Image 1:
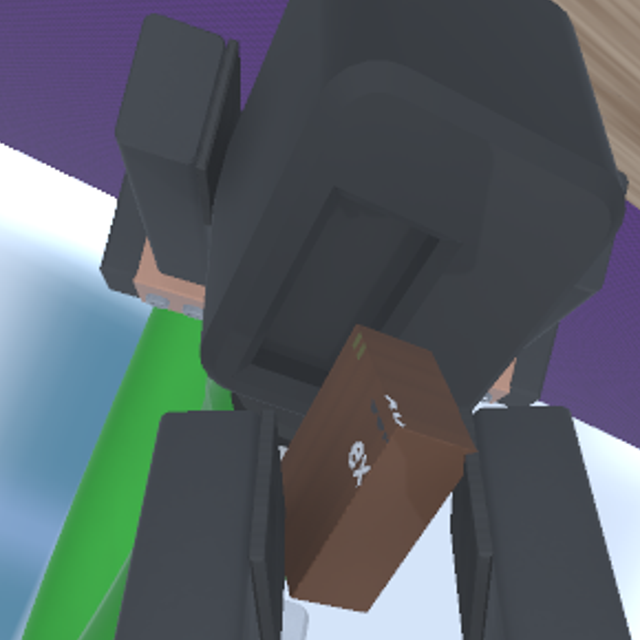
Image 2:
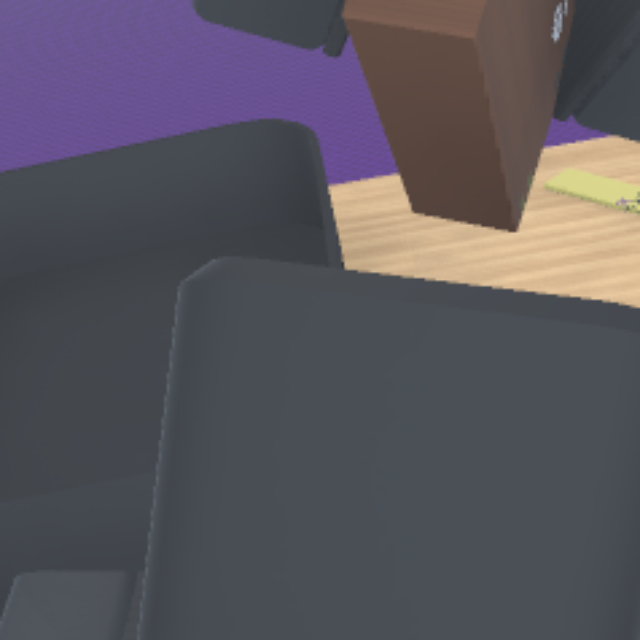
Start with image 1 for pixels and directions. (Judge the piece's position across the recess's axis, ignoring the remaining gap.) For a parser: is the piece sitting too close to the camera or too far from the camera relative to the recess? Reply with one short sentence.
It is too far from the camera.
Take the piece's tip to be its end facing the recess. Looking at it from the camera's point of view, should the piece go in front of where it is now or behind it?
front
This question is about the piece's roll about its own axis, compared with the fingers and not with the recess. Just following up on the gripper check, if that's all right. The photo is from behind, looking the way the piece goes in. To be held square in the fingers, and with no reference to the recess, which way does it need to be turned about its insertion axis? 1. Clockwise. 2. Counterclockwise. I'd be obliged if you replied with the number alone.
2
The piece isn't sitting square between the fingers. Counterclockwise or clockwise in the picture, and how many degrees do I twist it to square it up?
Counterclockwise, 29°
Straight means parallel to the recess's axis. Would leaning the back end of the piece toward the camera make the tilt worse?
Yes
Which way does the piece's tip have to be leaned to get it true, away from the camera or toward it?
Toward
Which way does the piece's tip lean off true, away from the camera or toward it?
Away
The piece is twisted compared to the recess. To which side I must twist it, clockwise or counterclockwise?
Counterclockwise
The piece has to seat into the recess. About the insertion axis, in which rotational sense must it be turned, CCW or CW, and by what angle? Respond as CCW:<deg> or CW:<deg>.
CCW:3
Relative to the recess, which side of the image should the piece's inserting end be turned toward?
Right
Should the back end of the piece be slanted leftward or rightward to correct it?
It should be slanted leftward.
